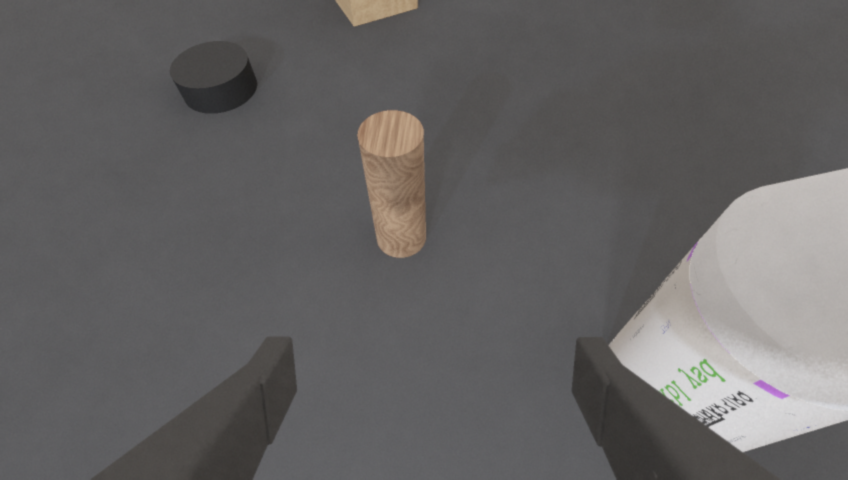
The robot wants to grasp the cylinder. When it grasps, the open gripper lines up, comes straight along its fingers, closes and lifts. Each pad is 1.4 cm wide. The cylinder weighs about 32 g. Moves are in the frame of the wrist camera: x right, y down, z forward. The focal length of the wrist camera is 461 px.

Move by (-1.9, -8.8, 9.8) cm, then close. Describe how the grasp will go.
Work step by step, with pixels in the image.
Open fingertips: (313, 122) and (465, 121)
Their height above the table: 7.4 cm
Way in: clear.
The fingers overlap it by 2.0 cm from their tips.
Width at the pads: 2.8 cm
Once gripped, the pads press on it head-on.
Weight: about 32 g
Center of mass: (396, 192)
The pads can hold that.
Answer: It's held firmly, and lifts cleanly.

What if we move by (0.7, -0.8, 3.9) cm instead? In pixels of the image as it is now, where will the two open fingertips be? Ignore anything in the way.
(346, 309) and (556, 309)

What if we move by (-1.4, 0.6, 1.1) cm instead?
(256, 375) and (510, 376)

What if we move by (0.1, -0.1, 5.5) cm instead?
(339, 321) and (529, 322)

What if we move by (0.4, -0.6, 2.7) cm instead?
(331, 323) and (558, 323)
